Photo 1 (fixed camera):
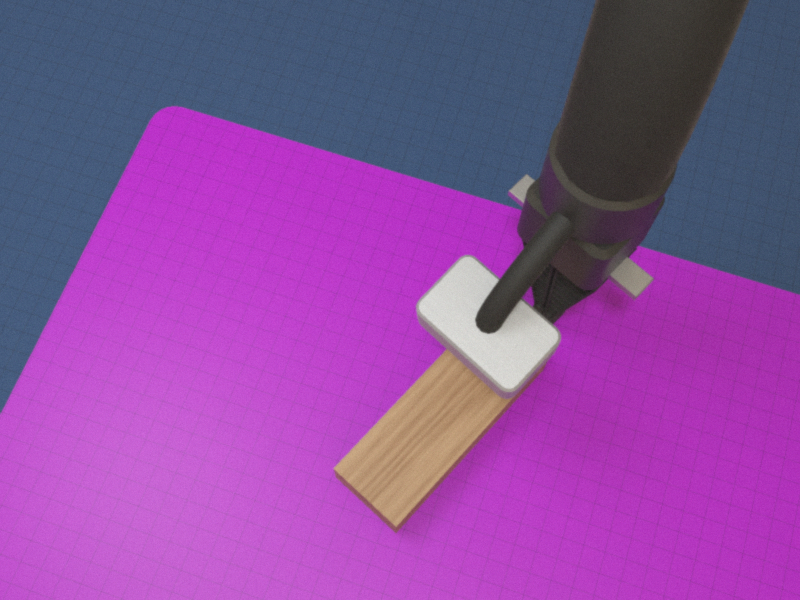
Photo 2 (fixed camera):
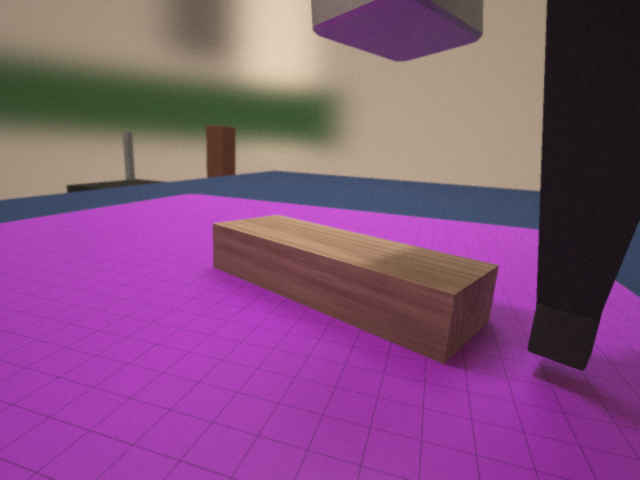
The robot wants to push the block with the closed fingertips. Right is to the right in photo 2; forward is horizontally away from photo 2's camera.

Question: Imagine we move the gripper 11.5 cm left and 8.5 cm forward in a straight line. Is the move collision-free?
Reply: No.
